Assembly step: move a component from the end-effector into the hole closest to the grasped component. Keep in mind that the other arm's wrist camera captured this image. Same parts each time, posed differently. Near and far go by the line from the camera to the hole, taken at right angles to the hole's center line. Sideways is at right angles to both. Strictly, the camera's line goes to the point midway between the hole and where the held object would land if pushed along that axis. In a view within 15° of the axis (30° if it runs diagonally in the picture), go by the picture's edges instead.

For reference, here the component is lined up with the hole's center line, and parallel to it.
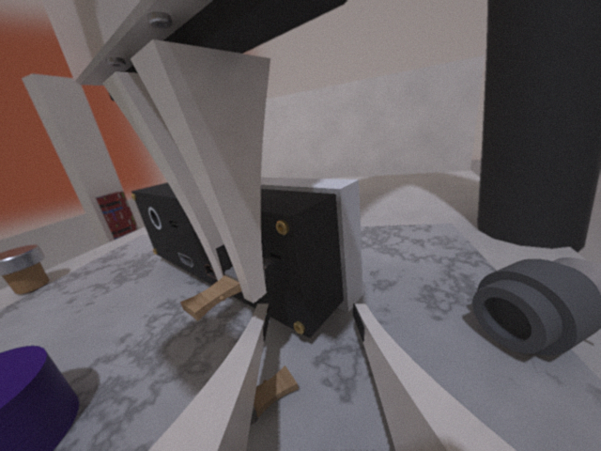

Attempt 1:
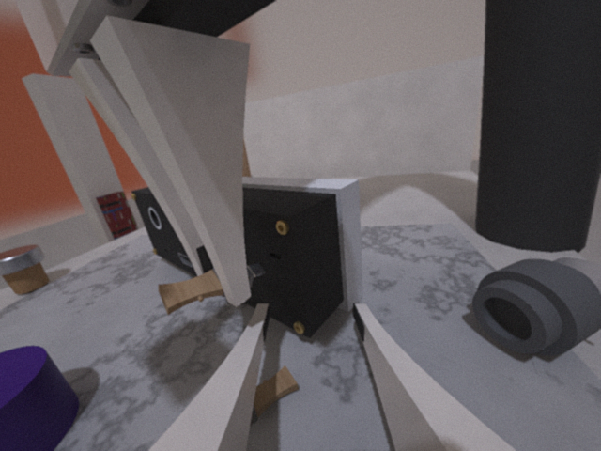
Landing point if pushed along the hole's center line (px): (277, 257)

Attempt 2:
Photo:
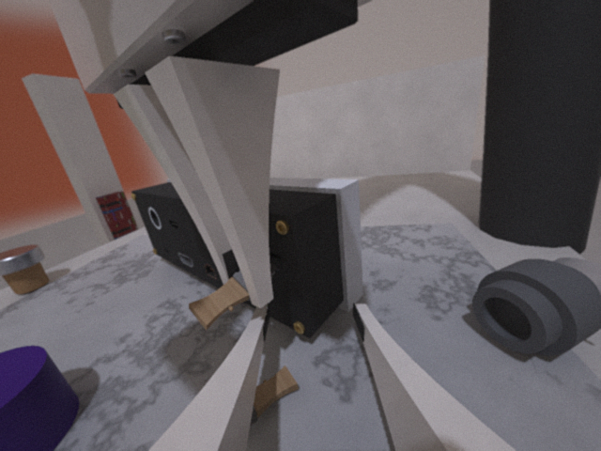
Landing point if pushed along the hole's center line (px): (278, 262)

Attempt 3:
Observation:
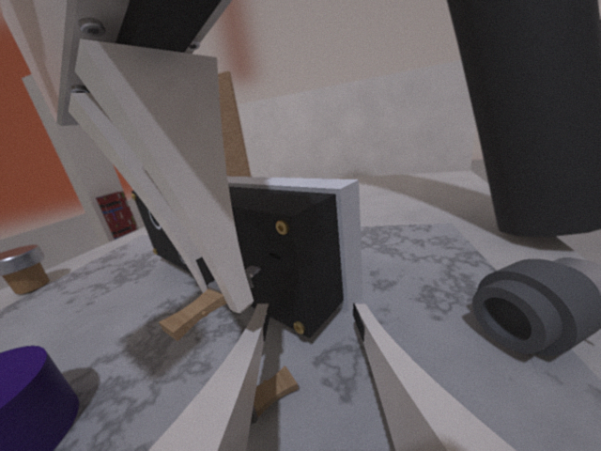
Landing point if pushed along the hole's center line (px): (276, 254)

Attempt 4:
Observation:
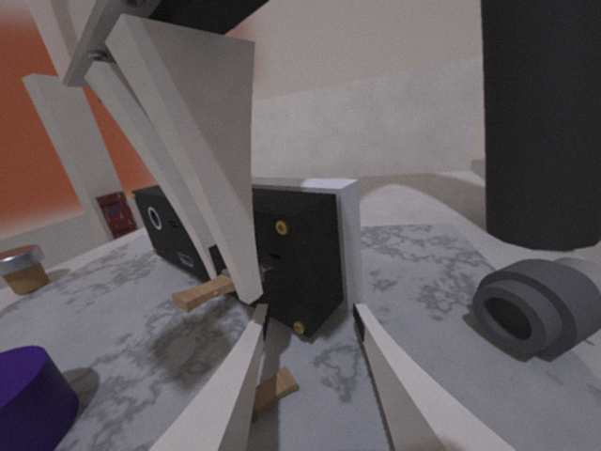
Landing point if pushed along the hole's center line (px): (280, 257)
